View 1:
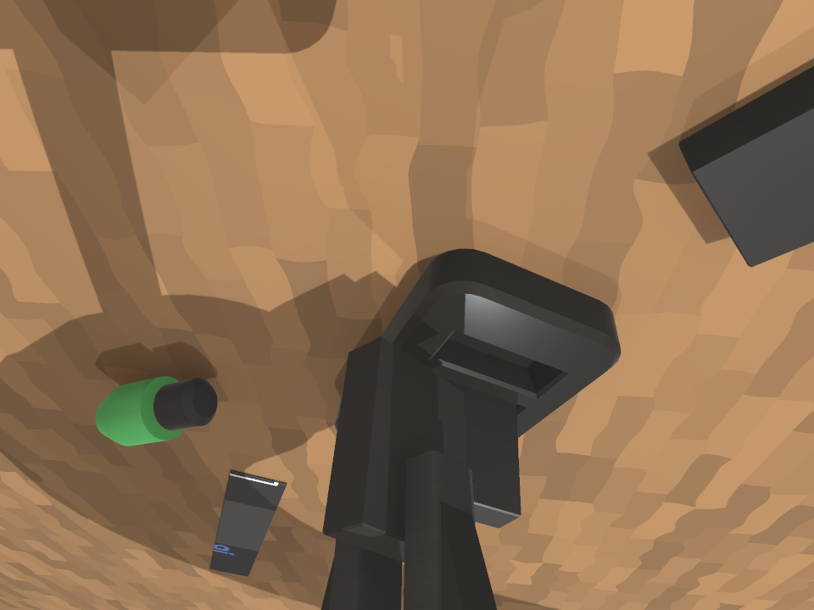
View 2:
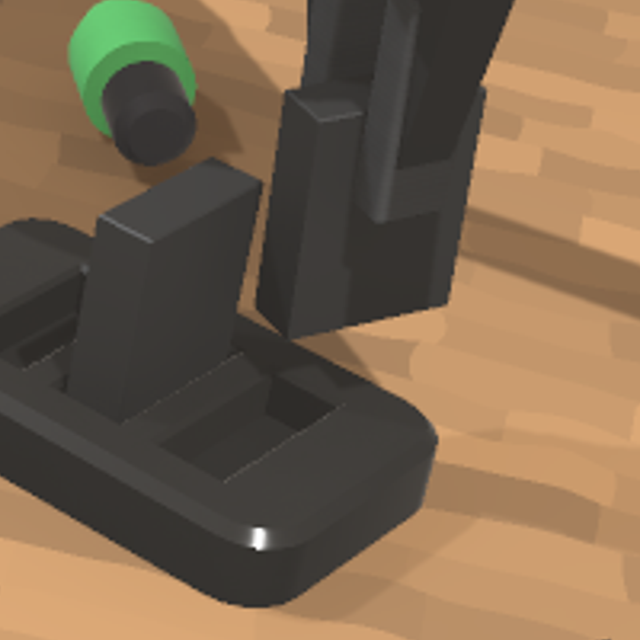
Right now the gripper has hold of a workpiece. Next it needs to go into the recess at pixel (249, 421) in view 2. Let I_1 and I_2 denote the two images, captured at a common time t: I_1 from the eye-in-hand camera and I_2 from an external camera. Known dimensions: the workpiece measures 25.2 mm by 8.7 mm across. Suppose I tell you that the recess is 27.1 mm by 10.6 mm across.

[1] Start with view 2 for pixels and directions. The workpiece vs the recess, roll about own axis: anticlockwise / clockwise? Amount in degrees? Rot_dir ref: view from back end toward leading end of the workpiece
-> clockwise, 25°
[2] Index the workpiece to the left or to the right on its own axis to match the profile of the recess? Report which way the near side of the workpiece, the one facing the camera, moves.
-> right
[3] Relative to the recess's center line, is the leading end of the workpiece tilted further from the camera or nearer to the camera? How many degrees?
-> further, 3°
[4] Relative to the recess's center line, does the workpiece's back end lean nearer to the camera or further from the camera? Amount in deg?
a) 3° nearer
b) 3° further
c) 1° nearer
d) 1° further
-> a
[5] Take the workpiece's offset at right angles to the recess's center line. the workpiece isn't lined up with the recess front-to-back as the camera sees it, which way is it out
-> back, away from the camera
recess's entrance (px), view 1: (498,366)
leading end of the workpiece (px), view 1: (408,372)
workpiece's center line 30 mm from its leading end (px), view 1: (400,526)
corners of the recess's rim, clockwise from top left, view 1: (455,333), (563,374), (536,396), (432,359)
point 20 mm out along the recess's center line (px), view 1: (499,449)
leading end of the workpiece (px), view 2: (351,307)
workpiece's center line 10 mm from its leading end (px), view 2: (361,245)
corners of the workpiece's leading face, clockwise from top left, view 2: (253,308), (413,274), (447,307), (286,343)
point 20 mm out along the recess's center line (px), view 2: (277,292)
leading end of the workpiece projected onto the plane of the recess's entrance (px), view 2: (337,366)
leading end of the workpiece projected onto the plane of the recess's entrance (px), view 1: (413,335)
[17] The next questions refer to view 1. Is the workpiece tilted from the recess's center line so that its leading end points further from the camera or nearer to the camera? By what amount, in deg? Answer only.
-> nearer, 3°
